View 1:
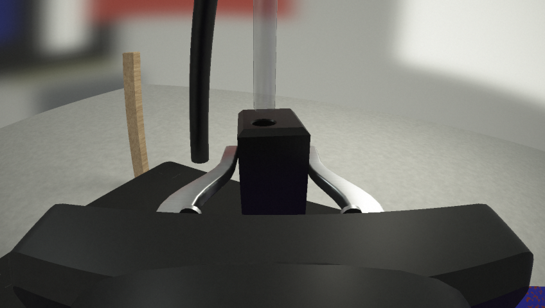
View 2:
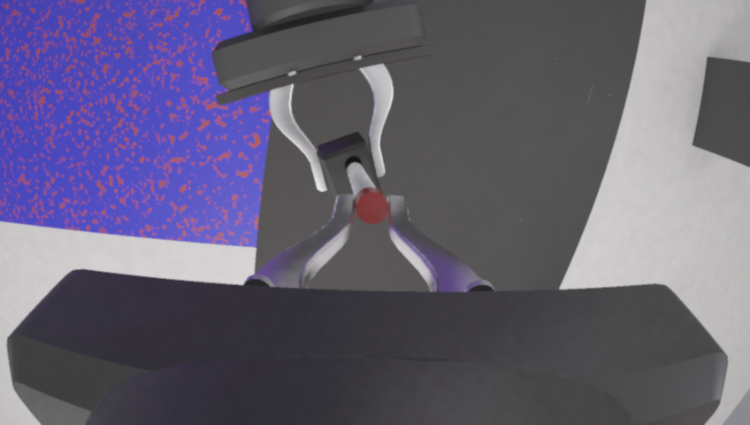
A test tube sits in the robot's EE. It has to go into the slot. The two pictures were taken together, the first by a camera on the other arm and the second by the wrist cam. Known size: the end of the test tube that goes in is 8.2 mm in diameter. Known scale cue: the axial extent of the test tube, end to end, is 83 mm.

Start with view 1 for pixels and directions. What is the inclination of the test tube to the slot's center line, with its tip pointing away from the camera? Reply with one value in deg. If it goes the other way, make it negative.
7
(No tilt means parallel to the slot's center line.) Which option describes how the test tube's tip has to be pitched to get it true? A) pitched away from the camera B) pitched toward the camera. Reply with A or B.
B
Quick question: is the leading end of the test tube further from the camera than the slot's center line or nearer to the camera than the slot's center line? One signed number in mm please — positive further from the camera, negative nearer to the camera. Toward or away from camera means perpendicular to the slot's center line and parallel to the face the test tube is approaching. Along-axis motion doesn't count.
1.9
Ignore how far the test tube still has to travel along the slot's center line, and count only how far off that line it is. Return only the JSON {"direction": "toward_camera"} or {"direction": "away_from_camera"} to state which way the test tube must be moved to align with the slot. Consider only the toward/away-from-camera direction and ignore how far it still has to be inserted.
{"direction": "toward_camera"}
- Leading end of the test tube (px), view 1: [264, 109]
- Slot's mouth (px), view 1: [263, 122]
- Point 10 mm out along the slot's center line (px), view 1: [263, 96]
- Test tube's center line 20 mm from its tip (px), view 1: [264, 57]
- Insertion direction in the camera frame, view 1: [0.00, 0.91, 0.41]
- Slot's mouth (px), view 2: [353, 164]
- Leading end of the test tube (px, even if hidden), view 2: [354, 170]
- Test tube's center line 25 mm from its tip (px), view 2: [358, 177]
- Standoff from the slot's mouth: 4.6 mm
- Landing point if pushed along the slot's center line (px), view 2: [354, 168]
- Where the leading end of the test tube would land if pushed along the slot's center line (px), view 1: [264, 121]
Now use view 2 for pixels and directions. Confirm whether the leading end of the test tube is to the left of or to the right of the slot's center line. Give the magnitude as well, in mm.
0.1 mm right
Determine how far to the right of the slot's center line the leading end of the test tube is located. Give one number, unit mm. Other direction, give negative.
0.1
